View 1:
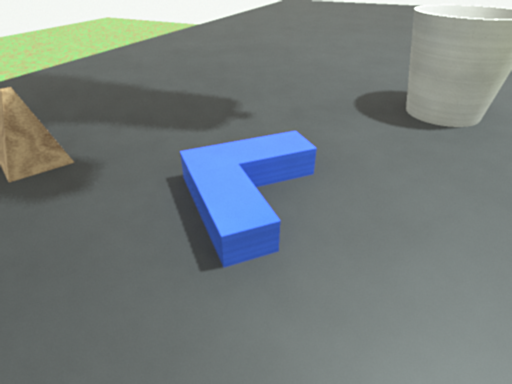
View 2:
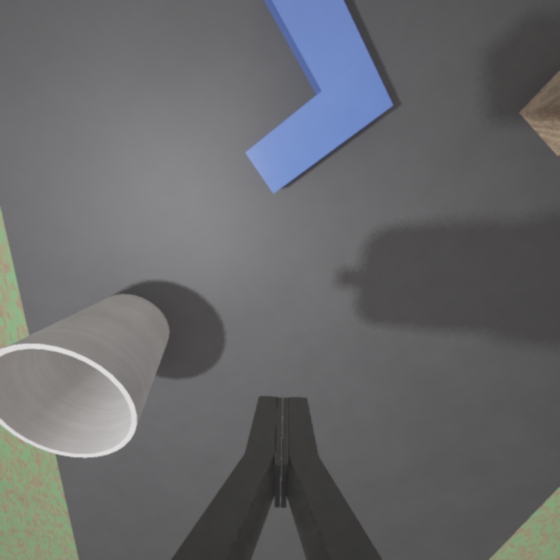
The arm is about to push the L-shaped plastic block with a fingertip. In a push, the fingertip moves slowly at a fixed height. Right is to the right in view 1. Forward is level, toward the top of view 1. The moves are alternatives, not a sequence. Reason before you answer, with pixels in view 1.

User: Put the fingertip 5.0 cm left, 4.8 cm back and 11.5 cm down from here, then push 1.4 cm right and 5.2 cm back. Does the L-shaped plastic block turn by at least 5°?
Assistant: Center of mass: (242, 180)
Path: (234, 131) to (251, 166)
Looking along the push, its line passes 0.8 cm left of the center of mass.
Pushing on the left turns it clockwise.
Answer: Yes

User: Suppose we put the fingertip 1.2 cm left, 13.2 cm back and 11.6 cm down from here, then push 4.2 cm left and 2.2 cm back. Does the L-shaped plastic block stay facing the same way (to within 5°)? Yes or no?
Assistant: Center of mass: (242, 180)
Path: (296, 198) to (215, 224)
Looking along the push, its line passes 3.0 cm left of the center of mass.
Pushing on the left turns it clockwise.
Answer: No

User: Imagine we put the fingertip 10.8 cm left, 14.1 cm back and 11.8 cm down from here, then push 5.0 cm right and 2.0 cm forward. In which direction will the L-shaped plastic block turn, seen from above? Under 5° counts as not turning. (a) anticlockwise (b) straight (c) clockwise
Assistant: Center of mass: (242, 180)
Path: (114, 211) to (213, 190)
Looking along the push, its line passes 0.1 cm right of the center of mass.
That leaves almost no lever to turn it.
Answer: b

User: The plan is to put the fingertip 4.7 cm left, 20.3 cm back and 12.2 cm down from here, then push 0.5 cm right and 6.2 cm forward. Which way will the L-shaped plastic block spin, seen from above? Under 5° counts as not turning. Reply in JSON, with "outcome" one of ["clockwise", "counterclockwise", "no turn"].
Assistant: Center of mass: (242, 180)
Path: (220, 318) to (239, 217)
Looking along the push, its line passes 0.1 cm right of the center of mass.
That leaves almost no lever to turn it.
Answer: {"outcome": "no turn"}
